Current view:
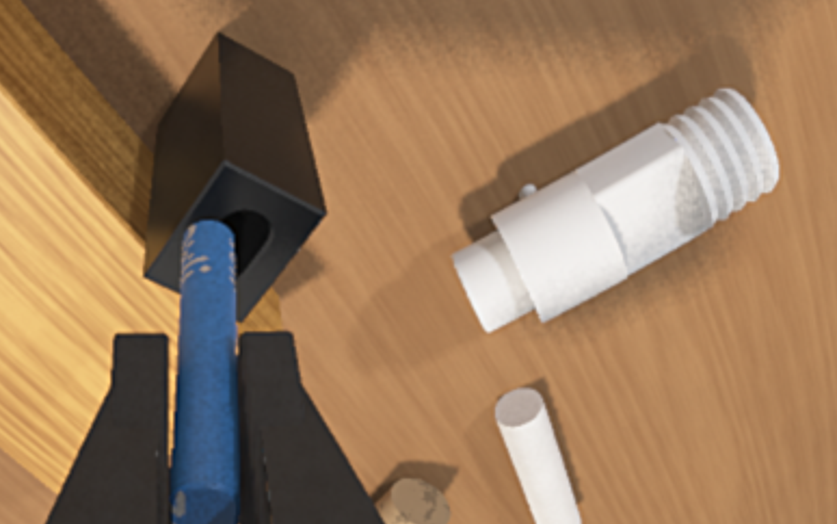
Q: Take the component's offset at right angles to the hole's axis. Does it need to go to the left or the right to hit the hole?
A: right
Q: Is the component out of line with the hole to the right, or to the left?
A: left
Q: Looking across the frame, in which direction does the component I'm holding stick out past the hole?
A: To the left.
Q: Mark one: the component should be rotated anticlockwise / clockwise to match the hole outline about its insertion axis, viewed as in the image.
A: clockwise
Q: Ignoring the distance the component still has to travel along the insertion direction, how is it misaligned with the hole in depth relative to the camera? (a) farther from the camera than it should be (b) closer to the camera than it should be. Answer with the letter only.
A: b
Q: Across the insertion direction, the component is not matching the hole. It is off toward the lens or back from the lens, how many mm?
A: Toward the lens, 3.9 mm.
